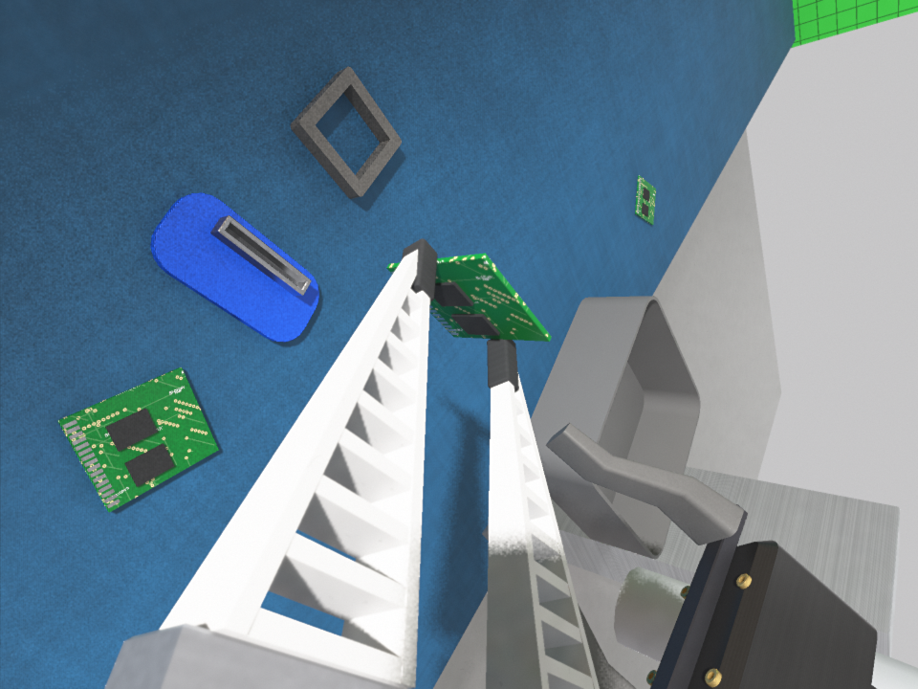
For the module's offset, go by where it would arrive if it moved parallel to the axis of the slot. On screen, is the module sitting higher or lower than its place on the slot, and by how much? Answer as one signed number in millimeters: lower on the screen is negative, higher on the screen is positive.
-19 mm

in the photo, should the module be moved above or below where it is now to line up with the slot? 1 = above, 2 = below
1

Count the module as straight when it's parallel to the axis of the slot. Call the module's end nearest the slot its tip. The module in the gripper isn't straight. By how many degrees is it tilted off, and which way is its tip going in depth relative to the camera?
4°, tip away from the camera

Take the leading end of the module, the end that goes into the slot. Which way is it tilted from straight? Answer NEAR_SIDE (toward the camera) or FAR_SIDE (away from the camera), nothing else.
FAR_SIDE

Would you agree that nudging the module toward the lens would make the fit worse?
No

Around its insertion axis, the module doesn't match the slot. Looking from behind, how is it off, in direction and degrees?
Clockwise by 4°
